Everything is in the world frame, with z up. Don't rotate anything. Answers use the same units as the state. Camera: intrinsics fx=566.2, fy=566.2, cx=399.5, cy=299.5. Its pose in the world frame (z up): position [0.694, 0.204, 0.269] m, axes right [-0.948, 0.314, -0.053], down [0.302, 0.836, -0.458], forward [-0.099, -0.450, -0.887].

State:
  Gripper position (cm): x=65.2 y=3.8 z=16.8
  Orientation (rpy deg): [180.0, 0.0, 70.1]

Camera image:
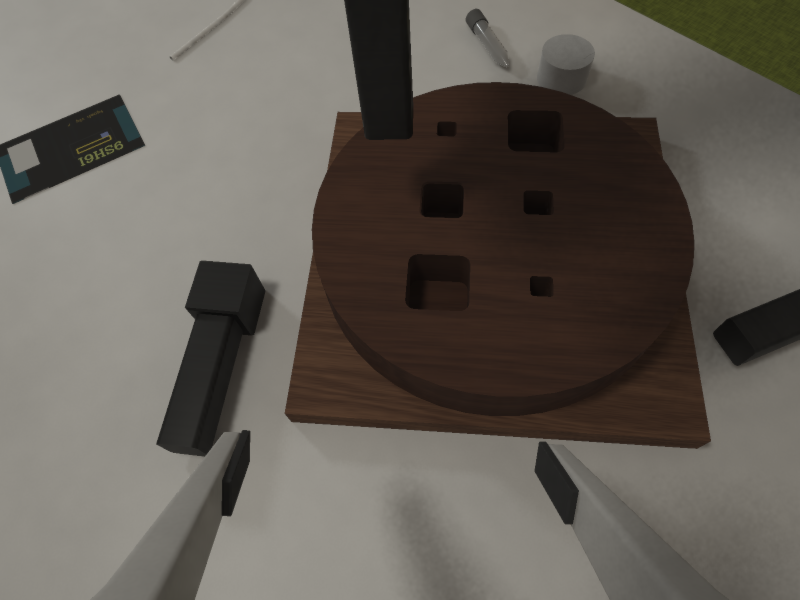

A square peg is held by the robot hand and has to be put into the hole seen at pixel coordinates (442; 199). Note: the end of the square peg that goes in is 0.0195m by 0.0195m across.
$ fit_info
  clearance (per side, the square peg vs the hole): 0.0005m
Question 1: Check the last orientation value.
[180.0, 0.0, 70.1]
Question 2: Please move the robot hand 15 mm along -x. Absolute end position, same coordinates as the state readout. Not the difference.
x=63.7 y=3.8 z=16.8
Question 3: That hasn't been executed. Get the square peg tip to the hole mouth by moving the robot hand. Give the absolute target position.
x=63.0 y=4.4 z=11.4
